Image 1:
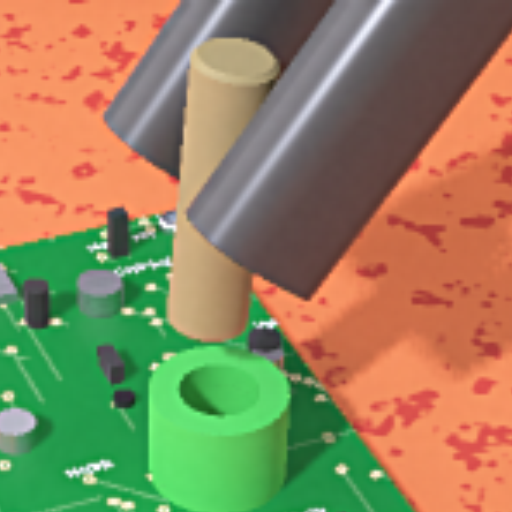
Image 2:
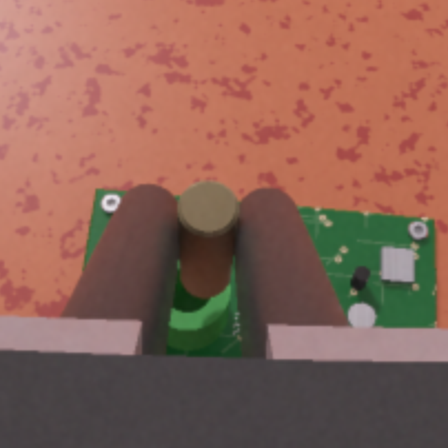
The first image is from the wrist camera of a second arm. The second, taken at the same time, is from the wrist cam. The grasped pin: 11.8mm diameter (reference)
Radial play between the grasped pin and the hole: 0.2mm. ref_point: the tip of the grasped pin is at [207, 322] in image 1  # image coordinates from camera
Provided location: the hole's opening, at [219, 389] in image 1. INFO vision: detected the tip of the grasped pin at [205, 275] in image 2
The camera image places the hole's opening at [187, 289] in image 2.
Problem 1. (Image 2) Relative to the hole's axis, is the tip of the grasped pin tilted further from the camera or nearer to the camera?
Further
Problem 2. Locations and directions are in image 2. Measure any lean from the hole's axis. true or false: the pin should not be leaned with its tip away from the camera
true
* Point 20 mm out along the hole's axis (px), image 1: [221, 276]
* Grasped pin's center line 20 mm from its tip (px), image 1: [220, 199]
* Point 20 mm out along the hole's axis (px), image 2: [186, 255]
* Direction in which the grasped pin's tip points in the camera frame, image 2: [-0.03, 0.33, 0.94]
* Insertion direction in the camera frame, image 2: [-0.02, 0.41, 0.91]
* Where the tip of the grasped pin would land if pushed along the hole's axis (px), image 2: [205, 290]
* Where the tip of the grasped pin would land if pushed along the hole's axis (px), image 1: [206, 373]
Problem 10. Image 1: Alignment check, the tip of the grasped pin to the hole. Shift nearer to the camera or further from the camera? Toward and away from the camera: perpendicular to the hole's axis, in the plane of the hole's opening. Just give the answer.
Nearer
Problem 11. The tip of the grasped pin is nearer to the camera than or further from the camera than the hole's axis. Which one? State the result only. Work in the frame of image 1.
Further
